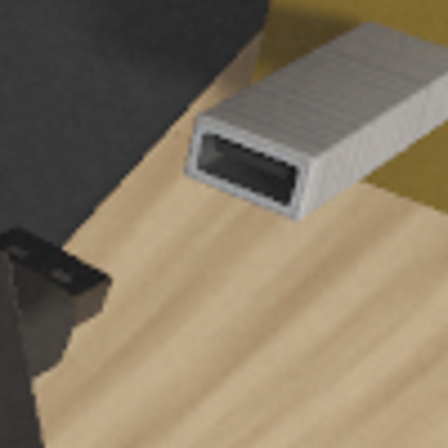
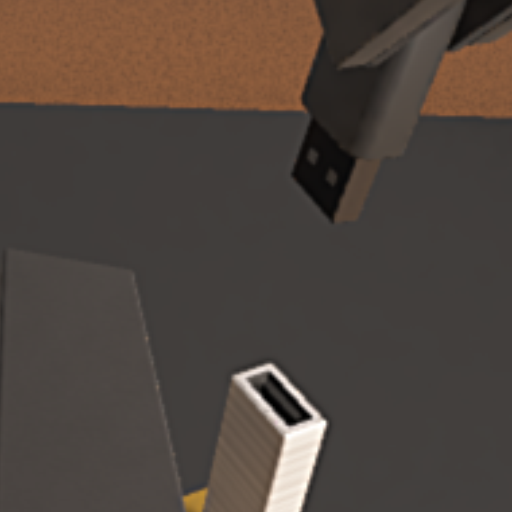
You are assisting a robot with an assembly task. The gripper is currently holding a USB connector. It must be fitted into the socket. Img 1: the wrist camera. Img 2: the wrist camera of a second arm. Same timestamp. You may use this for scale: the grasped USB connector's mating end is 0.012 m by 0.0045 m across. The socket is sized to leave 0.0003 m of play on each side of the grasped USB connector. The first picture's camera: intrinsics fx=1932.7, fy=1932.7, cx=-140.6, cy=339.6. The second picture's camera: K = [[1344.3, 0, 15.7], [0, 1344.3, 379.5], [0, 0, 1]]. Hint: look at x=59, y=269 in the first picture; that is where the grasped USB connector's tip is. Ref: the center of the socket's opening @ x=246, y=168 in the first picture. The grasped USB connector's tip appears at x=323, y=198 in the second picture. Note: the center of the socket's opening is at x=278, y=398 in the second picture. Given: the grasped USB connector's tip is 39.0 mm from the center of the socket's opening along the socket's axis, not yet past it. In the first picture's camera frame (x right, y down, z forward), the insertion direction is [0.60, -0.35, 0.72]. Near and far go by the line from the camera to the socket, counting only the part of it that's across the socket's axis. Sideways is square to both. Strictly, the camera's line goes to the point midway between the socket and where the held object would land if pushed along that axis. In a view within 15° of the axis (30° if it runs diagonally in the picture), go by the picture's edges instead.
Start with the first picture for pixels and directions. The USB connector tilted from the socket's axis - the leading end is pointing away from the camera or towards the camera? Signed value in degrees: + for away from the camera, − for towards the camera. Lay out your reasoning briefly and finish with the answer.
Leading end at x=59, y=269
10 mm back along its center line: x=10, y=293
If it were straight, that would be at x=6, y=301
The difference has a component of 7.9 px towards the camera
At about 7.79 px/mm, that's 7.9 / 7.79 = 1.0 mm
Its rear end leans asin(1.0 / 10) = 6° that way, so its leading end points away from the camera
Answer: 6
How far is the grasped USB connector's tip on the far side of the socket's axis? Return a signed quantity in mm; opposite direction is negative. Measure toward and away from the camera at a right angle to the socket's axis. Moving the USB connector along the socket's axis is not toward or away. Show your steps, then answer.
The first picture: leading end at x=59, y=269, socket at x=246, y=168
The second picture: leading end at x=323, y=198, socket at x=278, y=398
Let g be the gap along the axis, d the offset away from the first picture's camera, and s the offset downward in the first picture
s ≈ -1.2 mm
In the first picture it looks 21.4 mm out along the axis: 0.53 g + 0.85 d = 21.4
In the second picture it looks 29.6 mm out along the axis: 0.74 g - 0.05 d - 0.67 s = 29.6
Solving: g = 39.0 mm, d = 0.9 mm
Answer: 0.9
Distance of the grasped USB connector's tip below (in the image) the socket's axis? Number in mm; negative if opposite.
-1.2
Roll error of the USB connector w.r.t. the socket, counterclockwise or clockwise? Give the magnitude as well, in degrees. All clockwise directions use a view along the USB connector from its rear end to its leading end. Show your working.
Across its leading end, its midline runs from x=11, y=243 to x=108, y=295
Matched to the socket, that would run from x=10, y=248 to x=109, y=290
So it's rolled about 6° clockwise
Answer: clockwise, 6°
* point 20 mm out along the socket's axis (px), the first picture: x=162, y=219
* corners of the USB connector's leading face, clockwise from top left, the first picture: x=18, y=224, x=115, y=276, x=101, y=314, x=5, y=261
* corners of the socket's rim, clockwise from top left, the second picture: x=243, y=378, x=269, y=369, x=314, y=418, x=288, y=428
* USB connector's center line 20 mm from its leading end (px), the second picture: x=369, y=76
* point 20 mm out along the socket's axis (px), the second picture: x=302, y=304
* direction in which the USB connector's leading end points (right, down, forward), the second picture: [-0.16, 0.73, 0.66]
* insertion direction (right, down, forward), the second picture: [-0.05, 0.73, 0.69]
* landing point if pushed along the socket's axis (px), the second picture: x=273, y=391
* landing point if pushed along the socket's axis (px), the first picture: x=235, y=162
